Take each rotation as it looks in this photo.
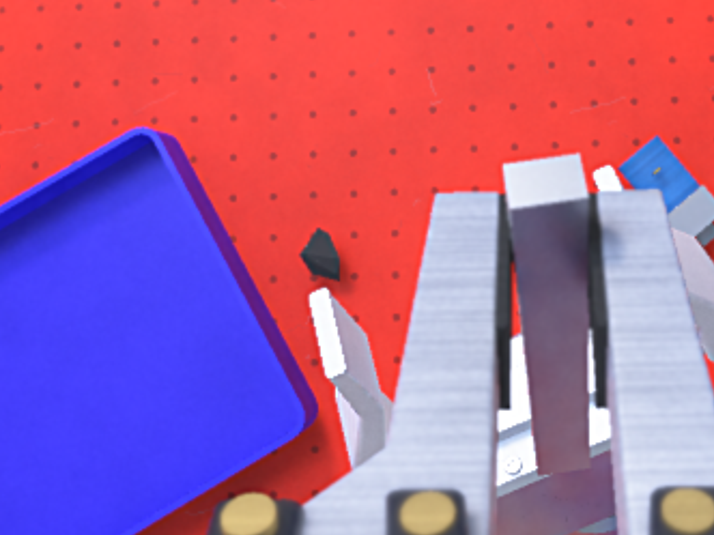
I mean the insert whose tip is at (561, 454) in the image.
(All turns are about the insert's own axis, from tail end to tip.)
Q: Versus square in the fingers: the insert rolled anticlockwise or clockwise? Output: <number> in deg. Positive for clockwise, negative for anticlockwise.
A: -8
